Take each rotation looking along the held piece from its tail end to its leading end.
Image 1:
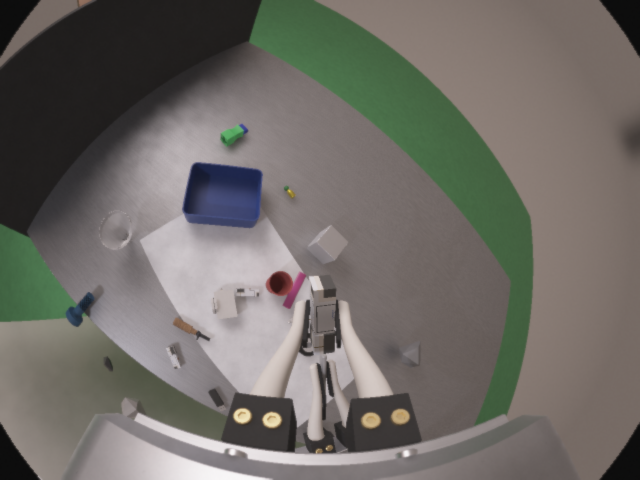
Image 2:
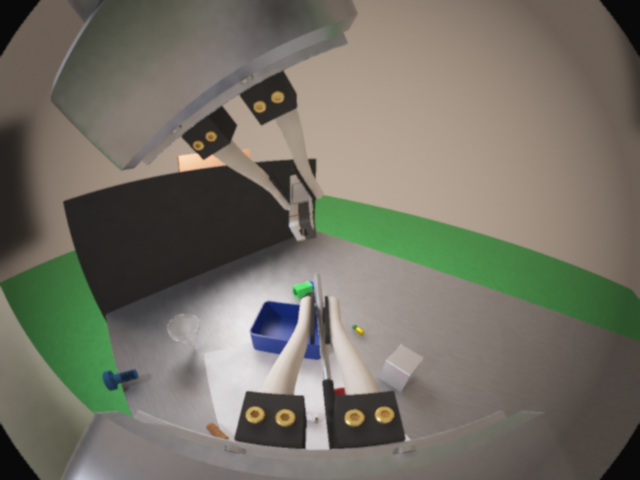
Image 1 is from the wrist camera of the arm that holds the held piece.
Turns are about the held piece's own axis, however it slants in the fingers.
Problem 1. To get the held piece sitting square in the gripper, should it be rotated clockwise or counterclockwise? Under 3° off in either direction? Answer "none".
Clockwise
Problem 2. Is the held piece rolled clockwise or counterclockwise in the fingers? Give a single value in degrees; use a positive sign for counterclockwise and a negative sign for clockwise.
11.5
